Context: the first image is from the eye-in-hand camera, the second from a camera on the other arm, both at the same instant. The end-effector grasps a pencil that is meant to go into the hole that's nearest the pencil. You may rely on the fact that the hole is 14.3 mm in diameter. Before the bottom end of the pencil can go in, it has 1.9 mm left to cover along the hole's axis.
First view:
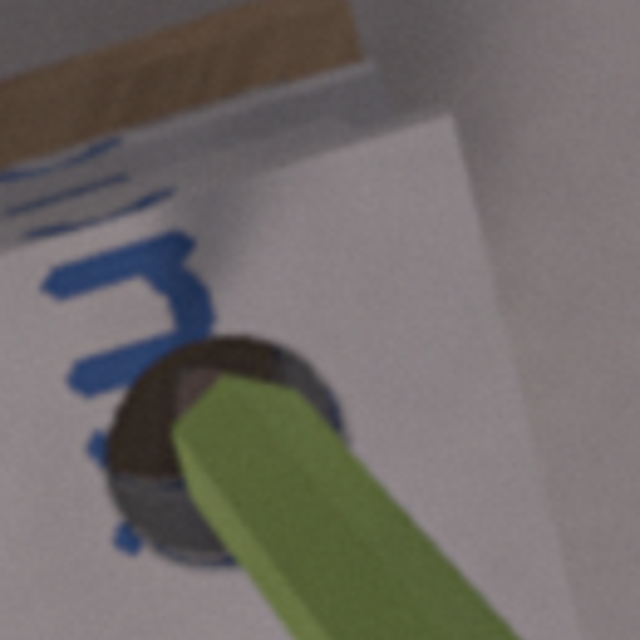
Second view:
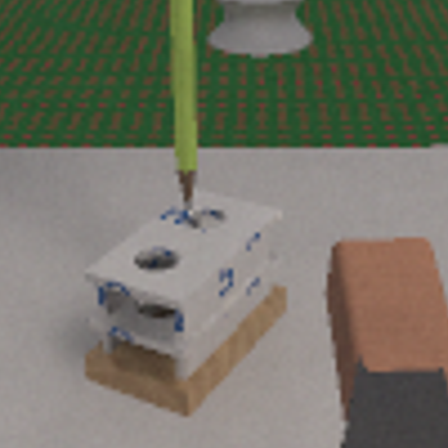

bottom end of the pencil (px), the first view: [186, 373]
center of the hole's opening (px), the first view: [226, 453]
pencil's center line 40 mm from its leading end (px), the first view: [337, 560]
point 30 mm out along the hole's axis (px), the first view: [338, 596]
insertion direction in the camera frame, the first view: [0.00, -0.28, 0.96]
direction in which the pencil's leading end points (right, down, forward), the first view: [0.00, -0.28, 0.96]
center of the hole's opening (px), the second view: [205, 218]
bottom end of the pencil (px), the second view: [188, 211]
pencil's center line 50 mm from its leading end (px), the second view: [183, 73]
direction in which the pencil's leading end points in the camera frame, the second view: [0.03, 0.94, 0.34]
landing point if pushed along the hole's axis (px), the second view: [188, 215]
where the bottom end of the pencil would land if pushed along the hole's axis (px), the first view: [180, 365]
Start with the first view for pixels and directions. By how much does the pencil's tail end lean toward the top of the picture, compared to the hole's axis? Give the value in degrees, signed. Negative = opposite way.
0
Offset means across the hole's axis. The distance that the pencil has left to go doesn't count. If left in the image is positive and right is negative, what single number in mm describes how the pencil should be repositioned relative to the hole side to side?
-3.0 mm
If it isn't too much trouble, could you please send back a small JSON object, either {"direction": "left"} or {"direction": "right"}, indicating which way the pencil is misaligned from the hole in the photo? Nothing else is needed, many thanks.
{"direction": "left"}
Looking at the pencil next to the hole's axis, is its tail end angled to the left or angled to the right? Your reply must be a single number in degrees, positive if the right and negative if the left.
0
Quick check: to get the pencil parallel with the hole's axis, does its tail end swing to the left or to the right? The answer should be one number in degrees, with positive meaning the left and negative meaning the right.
0
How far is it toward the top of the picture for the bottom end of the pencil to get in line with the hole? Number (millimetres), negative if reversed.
-5.3
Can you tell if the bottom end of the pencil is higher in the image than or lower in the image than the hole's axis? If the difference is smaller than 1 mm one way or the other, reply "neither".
higher
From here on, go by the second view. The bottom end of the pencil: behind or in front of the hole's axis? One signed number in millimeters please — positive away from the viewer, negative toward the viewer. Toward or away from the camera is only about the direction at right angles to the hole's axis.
2.0
